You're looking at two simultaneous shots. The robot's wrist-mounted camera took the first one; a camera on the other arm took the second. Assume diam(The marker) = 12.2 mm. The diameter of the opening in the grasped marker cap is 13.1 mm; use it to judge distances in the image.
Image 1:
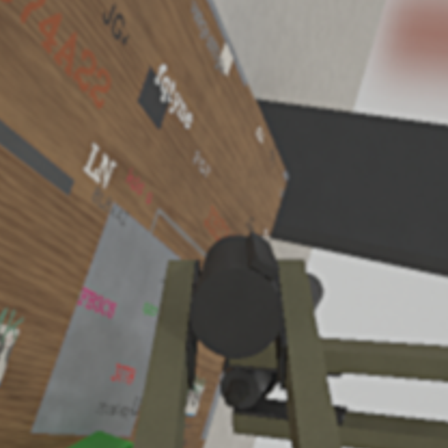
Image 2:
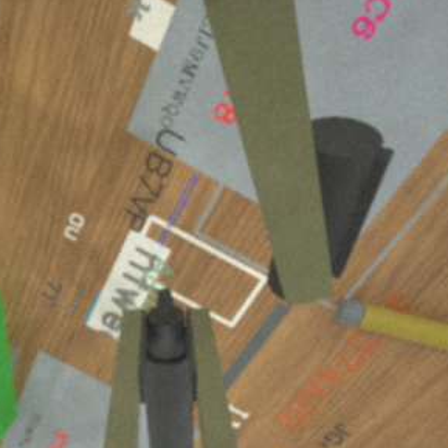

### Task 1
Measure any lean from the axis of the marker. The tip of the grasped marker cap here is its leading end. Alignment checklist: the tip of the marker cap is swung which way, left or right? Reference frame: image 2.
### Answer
left

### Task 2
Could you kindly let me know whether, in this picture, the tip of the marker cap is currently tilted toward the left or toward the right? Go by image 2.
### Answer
The tip is tilted toward the left.

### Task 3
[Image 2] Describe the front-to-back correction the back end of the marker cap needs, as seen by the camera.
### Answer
Leaning away from the camera

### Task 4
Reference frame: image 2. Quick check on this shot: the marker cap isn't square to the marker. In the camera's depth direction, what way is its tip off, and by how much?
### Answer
Away from the camera, 15°

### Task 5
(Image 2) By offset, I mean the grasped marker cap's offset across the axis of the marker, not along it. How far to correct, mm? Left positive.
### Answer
35.1 mm

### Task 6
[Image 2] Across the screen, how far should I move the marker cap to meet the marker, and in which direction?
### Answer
35.1 mm to the left
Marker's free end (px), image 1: (230, 401)
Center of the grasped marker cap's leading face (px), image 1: (236, 267)
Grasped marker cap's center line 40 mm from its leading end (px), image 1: (236, 313)
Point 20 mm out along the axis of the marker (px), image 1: (206, 438)
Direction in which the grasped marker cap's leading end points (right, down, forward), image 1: [0.02, -0.23, 0.97]
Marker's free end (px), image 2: (164, 291)
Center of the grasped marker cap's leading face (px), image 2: (295, 282)
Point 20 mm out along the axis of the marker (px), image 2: (161, 224)
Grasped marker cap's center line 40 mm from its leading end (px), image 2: (340, 138)
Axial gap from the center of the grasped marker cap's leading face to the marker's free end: 3.6 mm
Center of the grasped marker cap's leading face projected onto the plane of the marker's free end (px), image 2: (294, 294)
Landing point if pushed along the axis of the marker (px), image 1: (240, 264)

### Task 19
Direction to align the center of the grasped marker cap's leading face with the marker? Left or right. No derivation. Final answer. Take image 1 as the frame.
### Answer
Left
